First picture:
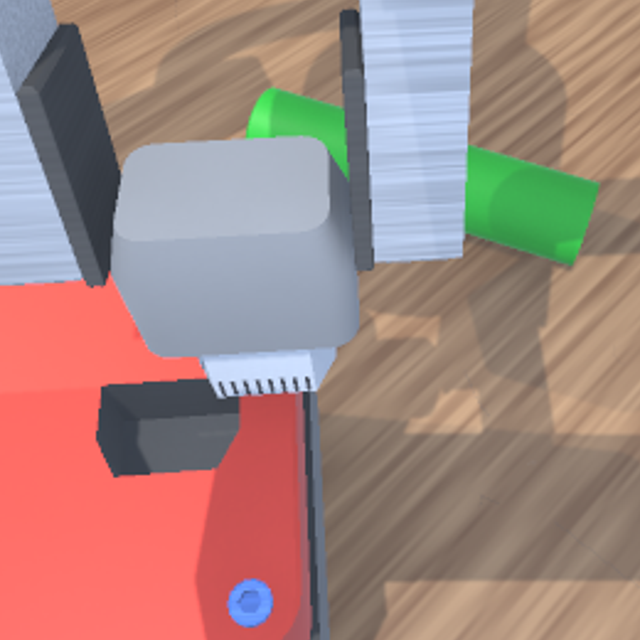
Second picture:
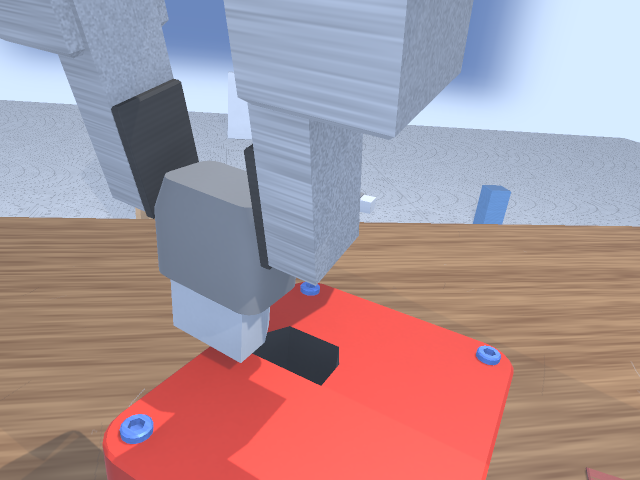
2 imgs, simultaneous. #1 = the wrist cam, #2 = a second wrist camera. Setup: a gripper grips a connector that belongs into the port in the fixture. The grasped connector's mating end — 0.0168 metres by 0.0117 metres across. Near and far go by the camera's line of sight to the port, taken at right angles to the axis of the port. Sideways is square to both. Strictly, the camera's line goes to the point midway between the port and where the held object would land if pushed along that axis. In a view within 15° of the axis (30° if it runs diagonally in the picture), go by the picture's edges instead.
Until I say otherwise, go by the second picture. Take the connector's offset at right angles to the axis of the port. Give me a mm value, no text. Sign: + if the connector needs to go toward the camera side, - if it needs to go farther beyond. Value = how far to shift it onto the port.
1
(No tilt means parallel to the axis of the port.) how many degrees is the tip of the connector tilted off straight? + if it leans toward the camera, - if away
-3.9°
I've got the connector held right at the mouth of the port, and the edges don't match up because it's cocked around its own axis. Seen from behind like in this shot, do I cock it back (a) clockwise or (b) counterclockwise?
b
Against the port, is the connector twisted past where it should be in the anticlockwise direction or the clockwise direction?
clockwise
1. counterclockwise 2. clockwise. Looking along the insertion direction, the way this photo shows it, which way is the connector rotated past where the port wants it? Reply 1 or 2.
2
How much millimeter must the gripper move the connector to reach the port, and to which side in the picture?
14 mm to the right
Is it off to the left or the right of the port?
left
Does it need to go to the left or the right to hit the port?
right
